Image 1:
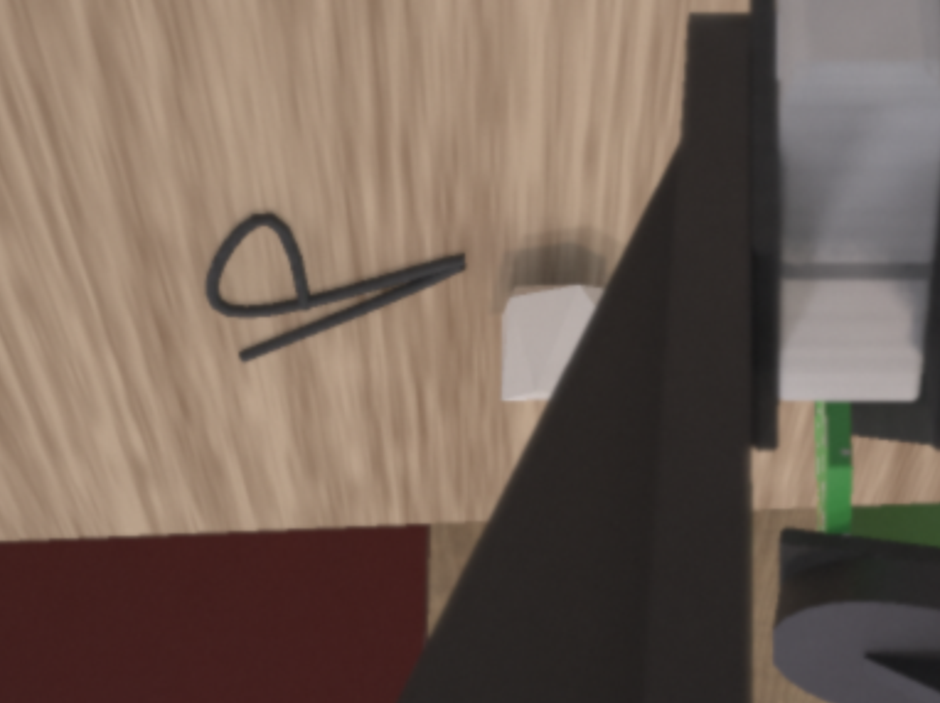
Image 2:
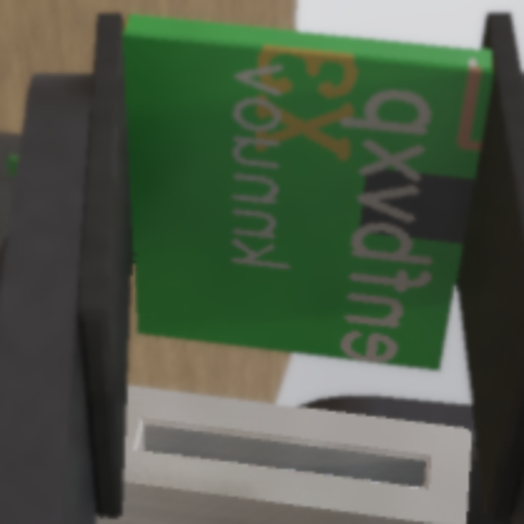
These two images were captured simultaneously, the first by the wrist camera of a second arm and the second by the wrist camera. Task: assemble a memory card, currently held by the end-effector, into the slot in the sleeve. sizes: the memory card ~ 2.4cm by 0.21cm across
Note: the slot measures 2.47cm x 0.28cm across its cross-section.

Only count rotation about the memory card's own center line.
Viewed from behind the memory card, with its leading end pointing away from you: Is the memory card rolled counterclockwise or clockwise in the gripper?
Clockwise
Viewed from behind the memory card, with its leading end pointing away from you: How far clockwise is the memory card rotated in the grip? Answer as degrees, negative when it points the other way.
9
